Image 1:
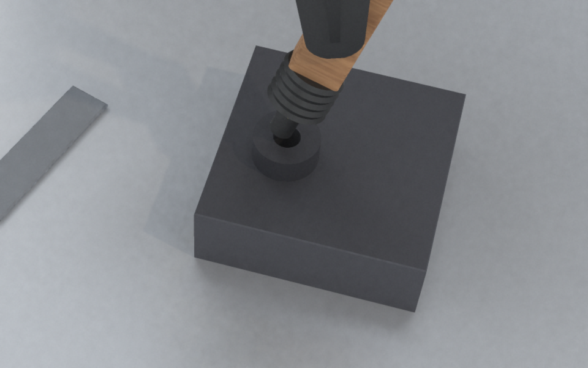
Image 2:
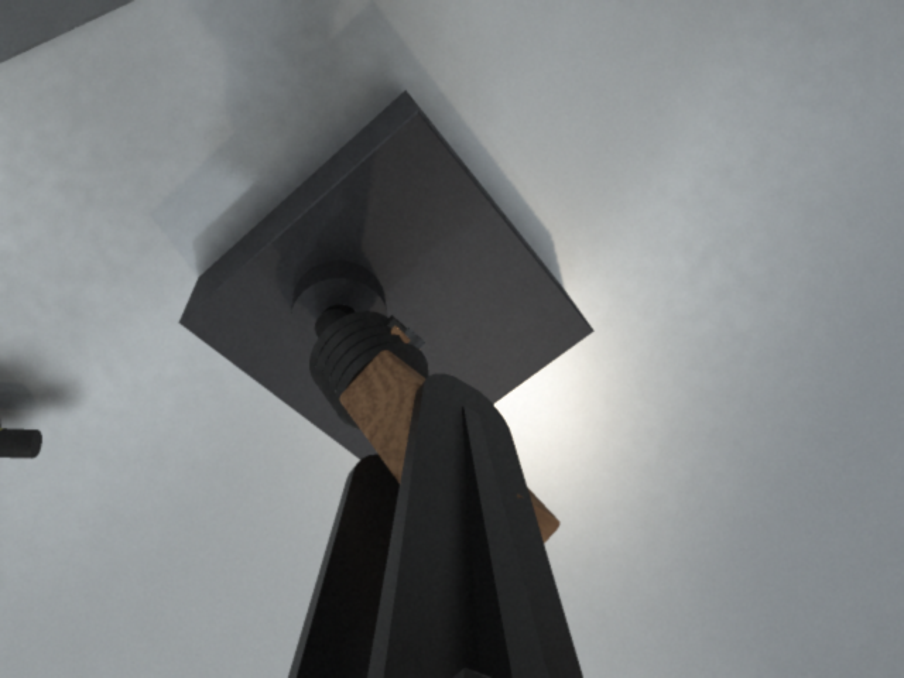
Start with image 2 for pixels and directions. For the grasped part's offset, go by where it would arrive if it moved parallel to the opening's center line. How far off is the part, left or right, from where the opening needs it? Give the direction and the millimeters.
2.1 mm left
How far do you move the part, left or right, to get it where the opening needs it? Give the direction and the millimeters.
2.1 mm right
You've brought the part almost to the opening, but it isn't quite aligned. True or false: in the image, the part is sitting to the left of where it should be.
True
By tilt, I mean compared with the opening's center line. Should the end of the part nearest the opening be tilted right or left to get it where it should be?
right
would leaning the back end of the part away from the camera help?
no
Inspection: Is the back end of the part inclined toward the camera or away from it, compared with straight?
The back end is inclined 2° away from the camera.
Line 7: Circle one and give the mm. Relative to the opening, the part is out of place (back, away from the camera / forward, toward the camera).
Forward, toward the camera, 1.2 mm
